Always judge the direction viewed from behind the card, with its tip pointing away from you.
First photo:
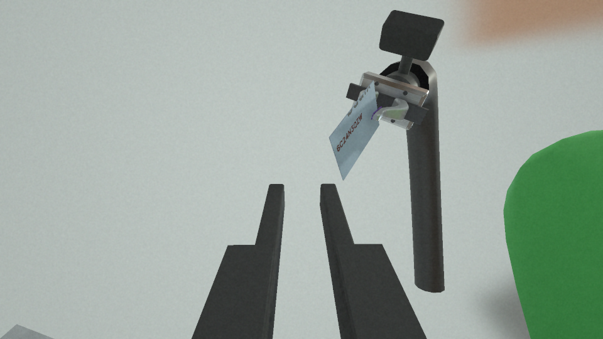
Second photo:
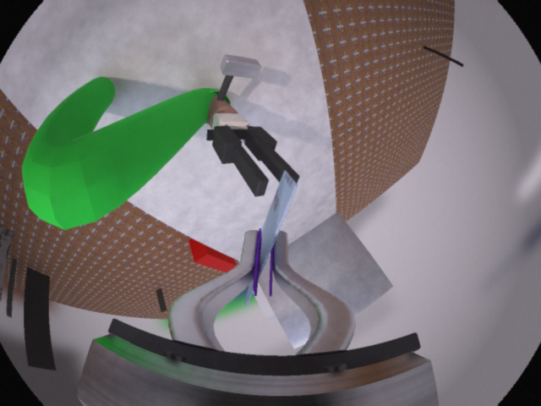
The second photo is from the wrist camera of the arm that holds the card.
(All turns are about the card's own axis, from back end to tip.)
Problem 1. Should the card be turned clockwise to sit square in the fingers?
No

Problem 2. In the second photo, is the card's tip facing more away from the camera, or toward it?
Away
